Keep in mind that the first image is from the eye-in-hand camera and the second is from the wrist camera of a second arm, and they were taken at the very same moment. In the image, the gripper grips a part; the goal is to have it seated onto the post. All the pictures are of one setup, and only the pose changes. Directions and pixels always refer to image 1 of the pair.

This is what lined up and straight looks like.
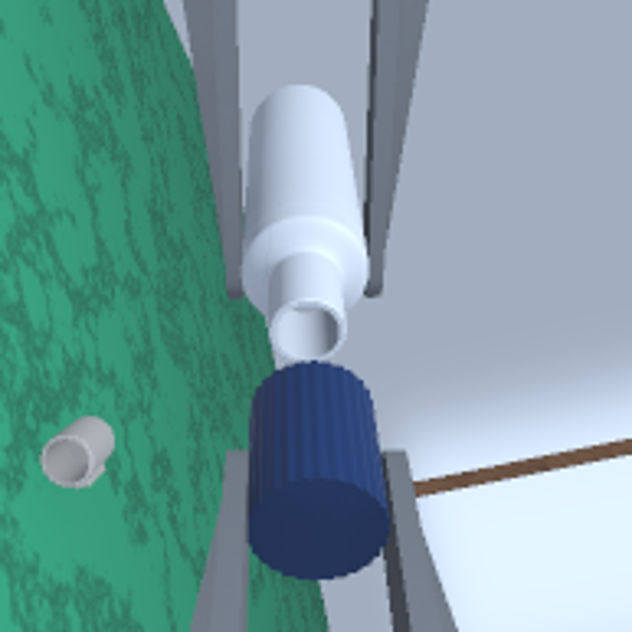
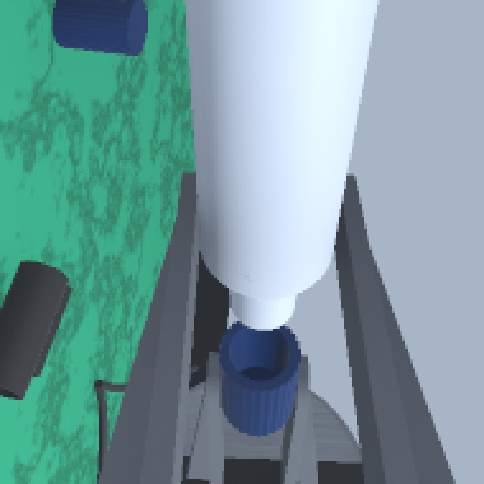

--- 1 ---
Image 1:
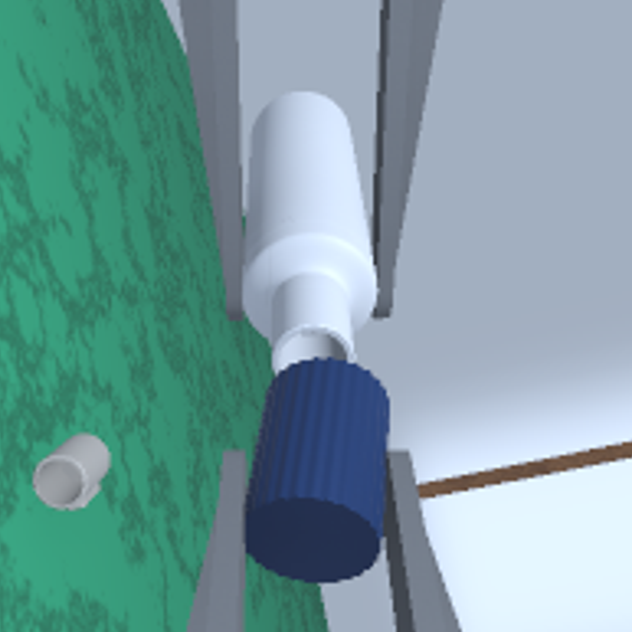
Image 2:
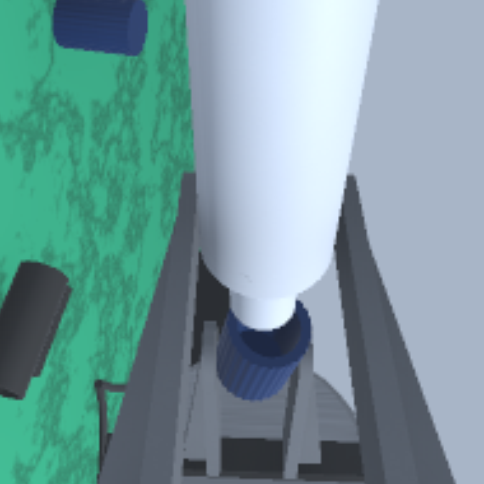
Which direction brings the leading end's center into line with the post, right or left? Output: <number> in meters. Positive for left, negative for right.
0.0020

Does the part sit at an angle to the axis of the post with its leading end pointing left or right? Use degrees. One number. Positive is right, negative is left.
8.1

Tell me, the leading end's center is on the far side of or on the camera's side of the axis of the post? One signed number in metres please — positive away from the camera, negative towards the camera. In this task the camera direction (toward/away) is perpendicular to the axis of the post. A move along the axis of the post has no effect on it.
0.0007

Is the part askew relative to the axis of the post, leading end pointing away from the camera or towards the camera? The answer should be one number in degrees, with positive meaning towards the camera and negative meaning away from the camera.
7.7

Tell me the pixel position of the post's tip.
(312, 360)

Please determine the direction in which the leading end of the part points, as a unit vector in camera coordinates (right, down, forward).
[0.16, -0.71, 0.68]

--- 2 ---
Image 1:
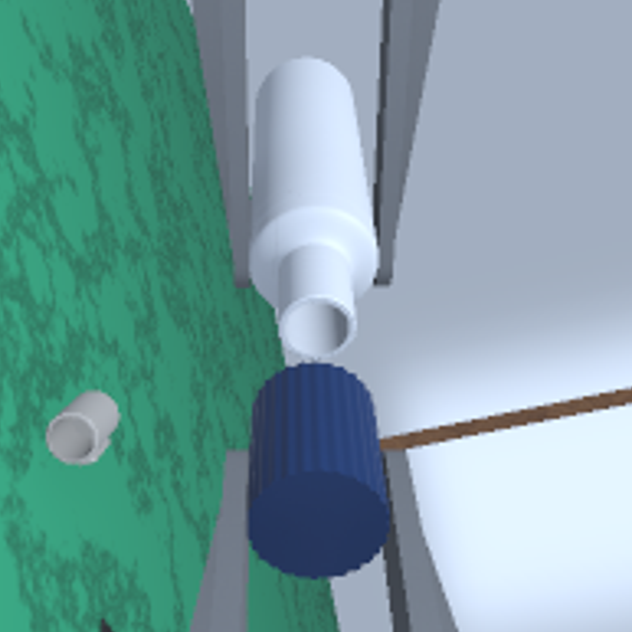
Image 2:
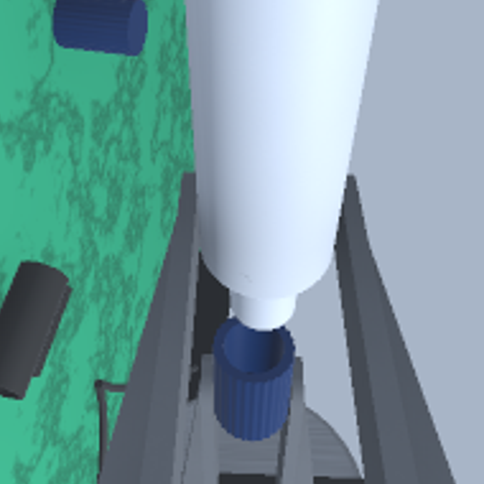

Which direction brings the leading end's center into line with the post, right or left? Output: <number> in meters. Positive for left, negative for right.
-0.0015

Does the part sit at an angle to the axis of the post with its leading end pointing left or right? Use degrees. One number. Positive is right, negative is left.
0.2

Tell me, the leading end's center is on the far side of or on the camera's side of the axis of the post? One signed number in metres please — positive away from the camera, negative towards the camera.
0.0007

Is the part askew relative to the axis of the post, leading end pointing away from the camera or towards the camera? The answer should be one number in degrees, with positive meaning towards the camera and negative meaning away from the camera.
-6.4

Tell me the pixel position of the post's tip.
(317, 329)

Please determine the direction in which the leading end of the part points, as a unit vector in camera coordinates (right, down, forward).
[0.05, -0.57, 0.82]

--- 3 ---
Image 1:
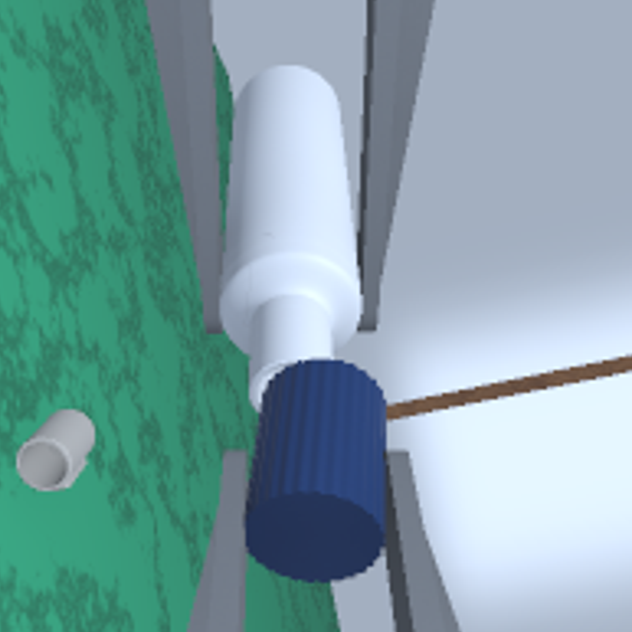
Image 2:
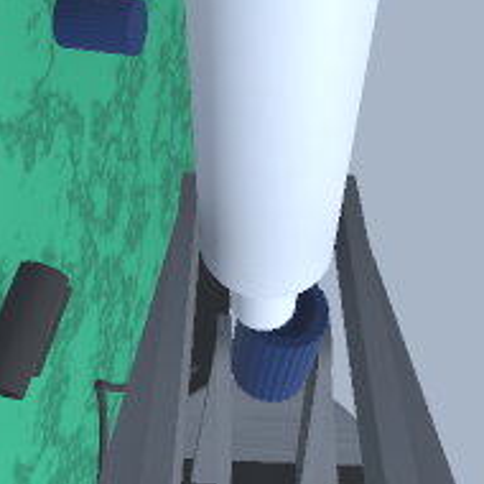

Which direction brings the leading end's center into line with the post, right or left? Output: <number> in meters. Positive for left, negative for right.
0.0051

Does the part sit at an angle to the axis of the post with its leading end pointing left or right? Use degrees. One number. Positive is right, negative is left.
5.3

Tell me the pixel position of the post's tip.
(292, 394)

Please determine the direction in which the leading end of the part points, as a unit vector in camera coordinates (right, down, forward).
[0.13, -0.69, 0.72]

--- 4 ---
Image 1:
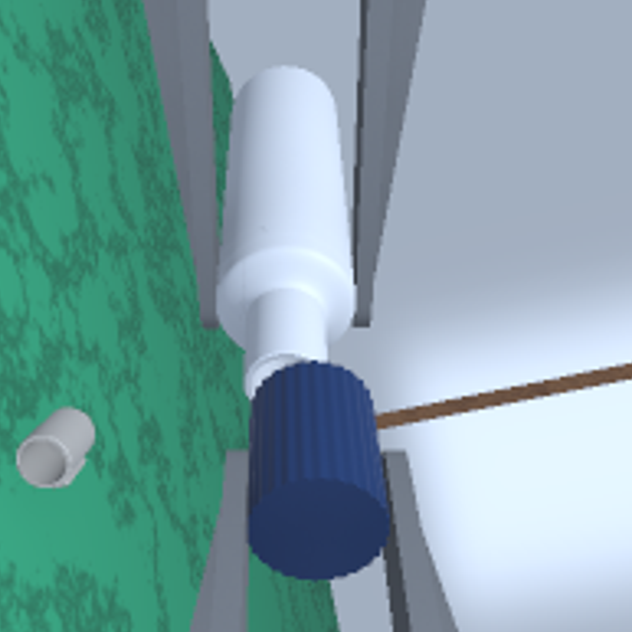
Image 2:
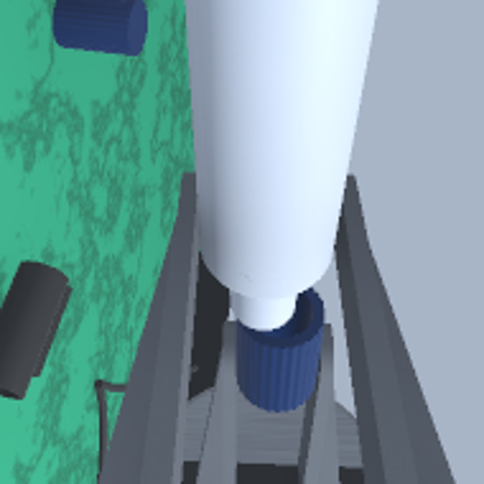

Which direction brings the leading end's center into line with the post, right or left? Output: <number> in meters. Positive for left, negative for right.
0.0042

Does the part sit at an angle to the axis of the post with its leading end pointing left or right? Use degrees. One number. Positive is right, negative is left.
-0.3

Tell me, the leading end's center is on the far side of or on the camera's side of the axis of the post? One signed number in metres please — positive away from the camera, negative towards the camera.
0.0011

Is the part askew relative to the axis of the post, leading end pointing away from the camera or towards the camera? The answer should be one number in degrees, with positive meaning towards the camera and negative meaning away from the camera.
-5.4

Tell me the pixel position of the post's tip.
(286, 385)

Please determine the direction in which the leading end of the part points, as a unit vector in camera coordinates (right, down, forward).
[0.04, -0.61, 0.79]

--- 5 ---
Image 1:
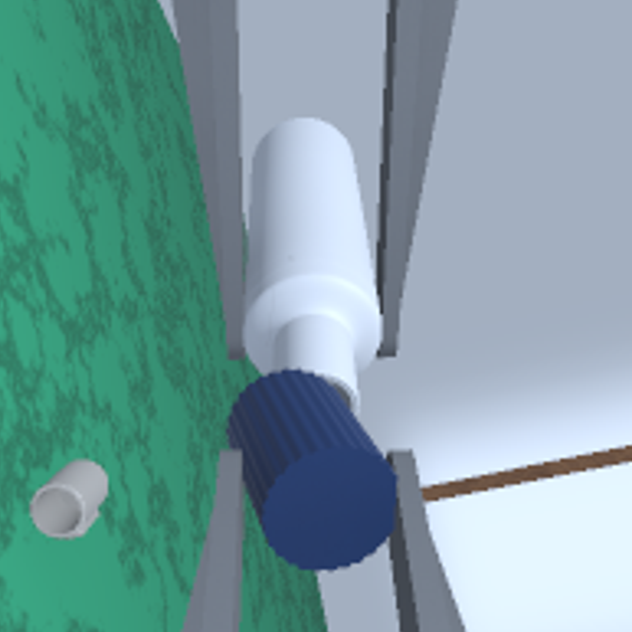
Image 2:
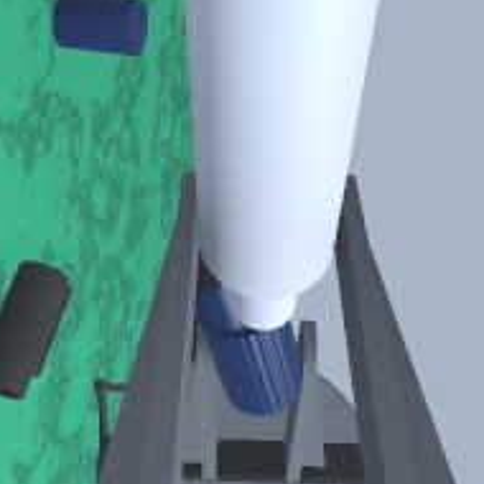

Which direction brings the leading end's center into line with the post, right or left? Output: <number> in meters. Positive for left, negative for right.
-0.0052

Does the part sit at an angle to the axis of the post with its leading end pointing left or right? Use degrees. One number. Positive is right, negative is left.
-13.4

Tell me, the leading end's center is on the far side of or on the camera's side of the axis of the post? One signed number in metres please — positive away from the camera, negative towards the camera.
0.0010

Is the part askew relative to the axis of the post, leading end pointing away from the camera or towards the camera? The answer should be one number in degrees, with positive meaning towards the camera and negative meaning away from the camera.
-11.5

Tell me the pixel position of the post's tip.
(316, 407)

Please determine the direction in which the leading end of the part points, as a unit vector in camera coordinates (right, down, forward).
[-0.18, -0.42, 0.89]
